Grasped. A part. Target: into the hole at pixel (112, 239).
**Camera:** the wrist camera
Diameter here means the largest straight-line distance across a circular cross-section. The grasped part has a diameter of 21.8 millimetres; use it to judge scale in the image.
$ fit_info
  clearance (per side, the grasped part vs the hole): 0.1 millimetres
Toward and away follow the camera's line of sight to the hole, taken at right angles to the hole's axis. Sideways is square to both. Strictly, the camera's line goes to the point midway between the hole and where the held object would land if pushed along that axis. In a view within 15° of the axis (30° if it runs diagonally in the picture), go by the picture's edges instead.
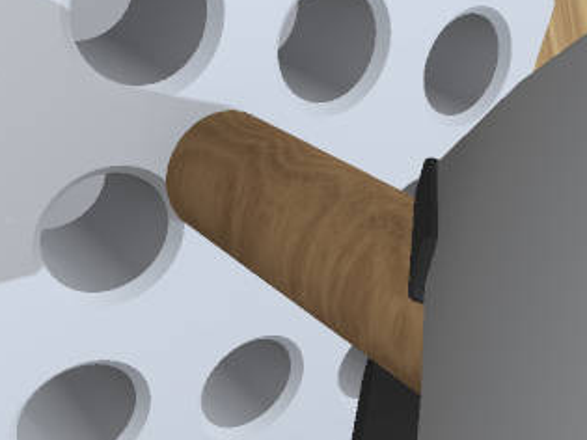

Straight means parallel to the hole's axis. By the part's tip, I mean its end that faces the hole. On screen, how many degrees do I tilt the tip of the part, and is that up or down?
3°, up
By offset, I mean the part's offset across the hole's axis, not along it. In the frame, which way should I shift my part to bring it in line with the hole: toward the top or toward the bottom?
bottom
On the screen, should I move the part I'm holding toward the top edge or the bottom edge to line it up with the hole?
bottom
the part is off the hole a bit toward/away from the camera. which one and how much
away, 5 mm
